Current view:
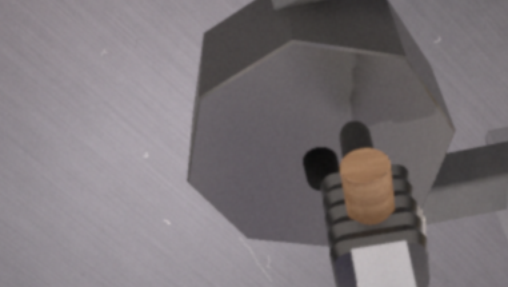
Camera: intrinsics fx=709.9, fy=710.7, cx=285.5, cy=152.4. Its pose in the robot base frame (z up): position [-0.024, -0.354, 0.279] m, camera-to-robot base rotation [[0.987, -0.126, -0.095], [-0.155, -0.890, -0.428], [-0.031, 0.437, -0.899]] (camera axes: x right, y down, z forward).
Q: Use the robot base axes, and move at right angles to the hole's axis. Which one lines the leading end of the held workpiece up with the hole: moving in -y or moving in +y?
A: -y
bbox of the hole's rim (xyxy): [302, 146, 341, 191]
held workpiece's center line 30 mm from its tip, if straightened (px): (377, 252)

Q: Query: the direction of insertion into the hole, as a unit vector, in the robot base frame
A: [-0.04, 0.24, -0.97]
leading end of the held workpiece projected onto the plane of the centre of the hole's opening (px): (350, 115)

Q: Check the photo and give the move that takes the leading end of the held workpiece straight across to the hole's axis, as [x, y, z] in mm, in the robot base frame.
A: [-7.5, -13.0, -2.9]

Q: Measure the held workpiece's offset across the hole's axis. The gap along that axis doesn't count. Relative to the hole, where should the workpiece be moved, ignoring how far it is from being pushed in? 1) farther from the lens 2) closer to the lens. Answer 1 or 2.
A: 1

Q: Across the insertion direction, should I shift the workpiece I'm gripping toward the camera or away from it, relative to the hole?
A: I should shift it away from the camera.

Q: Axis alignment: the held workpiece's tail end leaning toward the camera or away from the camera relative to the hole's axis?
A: away

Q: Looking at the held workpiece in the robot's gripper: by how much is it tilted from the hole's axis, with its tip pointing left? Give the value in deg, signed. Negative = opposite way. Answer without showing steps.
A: 0

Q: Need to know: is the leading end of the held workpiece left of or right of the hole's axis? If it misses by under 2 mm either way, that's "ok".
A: right

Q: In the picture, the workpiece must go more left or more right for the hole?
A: More left
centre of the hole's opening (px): (322, 169)

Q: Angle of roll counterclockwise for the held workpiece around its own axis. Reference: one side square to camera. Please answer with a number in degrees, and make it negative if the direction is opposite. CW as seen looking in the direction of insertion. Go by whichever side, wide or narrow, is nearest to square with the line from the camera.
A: -2

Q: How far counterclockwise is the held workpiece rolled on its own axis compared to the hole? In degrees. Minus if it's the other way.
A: -2

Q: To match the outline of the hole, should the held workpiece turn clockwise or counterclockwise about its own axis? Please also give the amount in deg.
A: counterclockwise, 2 degrees
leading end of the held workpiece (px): (354, 138)
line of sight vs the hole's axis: 41 degrees
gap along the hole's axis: 7.6 mm

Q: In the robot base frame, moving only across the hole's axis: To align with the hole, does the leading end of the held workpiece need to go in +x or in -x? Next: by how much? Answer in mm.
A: -x, 7.5 mm
